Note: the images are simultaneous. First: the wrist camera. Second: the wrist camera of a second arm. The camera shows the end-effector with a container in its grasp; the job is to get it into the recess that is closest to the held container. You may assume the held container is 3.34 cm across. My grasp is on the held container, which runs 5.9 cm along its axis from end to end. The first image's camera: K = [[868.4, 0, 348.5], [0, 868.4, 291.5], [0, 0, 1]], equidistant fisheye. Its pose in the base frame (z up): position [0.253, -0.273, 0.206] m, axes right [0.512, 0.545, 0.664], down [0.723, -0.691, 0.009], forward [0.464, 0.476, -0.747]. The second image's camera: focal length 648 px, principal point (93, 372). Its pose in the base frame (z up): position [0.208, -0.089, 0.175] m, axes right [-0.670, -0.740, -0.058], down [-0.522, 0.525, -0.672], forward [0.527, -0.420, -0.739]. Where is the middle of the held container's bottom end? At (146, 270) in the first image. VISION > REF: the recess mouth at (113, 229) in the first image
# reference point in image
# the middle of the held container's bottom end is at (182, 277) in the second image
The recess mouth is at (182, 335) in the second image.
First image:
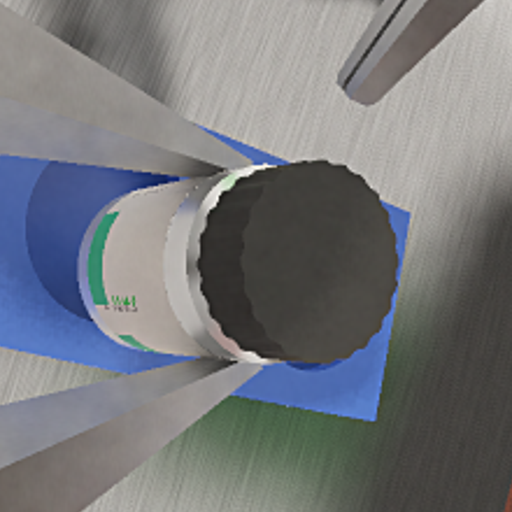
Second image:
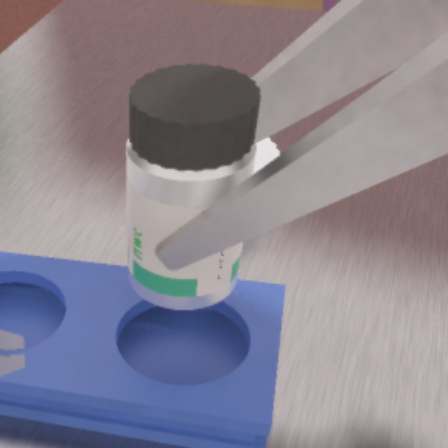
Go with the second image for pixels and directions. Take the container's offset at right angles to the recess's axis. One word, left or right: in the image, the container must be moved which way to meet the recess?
right

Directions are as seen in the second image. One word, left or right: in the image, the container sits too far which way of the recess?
left

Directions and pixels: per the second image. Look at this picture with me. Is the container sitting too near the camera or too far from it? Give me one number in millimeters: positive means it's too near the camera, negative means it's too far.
-9.4 mm

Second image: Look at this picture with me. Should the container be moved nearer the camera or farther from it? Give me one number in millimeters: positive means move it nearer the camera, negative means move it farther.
+9.4 mm

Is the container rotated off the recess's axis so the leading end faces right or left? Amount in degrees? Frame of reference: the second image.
0°

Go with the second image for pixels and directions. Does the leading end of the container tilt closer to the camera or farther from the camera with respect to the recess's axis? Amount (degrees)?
1° farther

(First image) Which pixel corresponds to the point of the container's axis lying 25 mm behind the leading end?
(209, 267)

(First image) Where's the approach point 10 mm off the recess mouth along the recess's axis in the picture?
(133, 226)

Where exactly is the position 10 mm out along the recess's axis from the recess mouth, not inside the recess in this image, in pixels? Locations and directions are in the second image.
(183, 312)

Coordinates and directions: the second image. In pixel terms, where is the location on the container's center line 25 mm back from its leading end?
(186, 209)

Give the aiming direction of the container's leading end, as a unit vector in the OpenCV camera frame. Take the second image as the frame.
[0.05, 0.66, 0.75]

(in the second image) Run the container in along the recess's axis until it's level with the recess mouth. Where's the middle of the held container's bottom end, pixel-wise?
(179, 315)

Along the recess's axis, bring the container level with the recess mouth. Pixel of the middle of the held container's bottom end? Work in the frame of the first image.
(113, 271)

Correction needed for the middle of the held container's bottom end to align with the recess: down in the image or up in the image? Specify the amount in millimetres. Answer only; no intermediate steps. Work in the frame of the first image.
9.4 mm up
